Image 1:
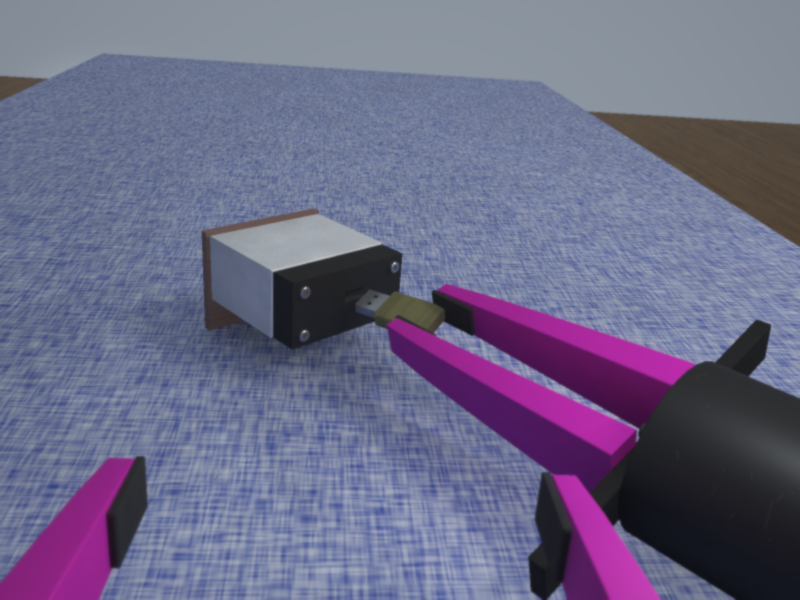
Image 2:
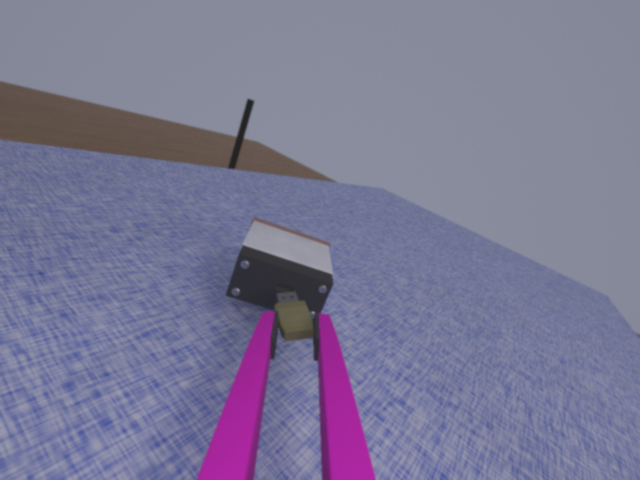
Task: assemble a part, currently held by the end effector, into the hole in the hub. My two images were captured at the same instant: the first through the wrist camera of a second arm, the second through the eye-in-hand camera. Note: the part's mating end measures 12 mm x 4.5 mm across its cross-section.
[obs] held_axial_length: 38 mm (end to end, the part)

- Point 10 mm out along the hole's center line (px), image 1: [371, 301]

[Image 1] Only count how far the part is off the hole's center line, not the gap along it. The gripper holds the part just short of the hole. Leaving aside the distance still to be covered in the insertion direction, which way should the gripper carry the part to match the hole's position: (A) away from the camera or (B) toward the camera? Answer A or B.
B

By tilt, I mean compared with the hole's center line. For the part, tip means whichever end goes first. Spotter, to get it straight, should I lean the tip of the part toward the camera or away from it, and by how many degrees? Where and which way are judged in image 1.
Away from the camera, 12°

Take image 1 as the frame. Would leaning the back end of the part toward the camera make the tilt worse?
No
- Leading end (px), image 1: [362, 300]
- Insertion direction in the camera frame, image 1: [-0.68, -0.35, 0.64]
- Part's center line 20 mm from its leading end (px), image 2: [292, 314]
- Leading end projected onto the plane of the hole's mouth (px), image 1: [357, 297]
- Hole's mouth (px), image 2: [286, 289]
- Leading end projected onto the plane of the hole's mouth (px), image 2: [286, 292]

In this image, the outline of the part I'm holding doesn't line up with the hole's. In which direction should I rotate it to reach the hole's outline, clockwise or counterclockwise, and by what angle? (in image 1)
Clockwise, 17°.

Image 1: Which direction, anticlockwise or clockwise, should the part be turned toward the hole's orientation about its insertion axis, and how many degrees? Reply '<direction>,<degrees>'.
clockwise,17
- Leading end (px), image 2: [285, 295]
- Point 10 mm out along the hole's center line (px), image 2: [285, 297]
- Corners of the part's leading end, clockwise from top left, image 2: [276, 293], [295, 291], [295, 297], [276, 299]
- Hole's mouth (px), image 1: [356, 294]
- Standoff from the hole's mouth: 3 mm
